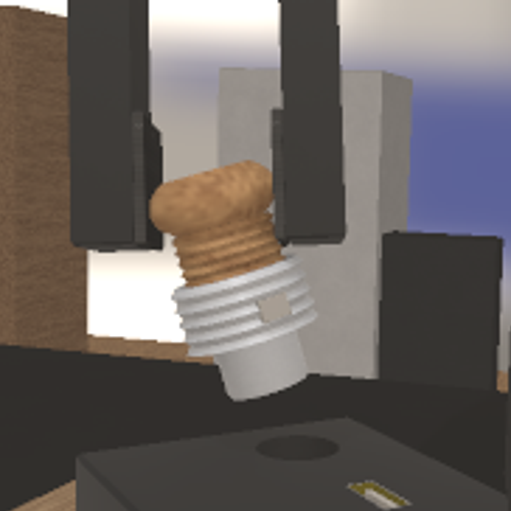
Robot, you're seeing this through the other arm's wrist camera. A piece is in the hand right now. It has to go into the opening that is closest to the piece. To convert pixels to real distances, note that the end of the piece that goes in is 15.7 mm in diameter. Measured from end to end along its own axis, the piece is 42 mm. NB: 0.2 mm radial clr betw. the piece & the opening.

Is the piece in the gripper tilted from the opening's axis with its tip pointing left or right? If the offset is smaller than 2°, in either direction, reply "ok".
right
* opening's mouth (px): [297, 447]
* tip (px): [269, 385]
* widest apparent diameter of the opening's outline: 84 px
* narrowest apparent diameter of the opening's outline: 25 px
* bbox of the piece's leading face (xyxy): [231, 371, 306, 399]
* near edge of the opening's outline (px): [298, 460]
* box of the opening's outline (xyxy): [255, 435, 339, 460]
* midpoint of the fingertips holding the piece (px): [216, 245]
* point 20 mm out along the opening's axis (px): [300, 345]
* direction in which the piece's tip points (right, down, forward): [0.27, 0.96, 0.10]
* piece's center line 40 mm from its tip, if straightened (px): [274, 176]
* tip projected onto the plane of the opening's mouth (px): [267, 446]
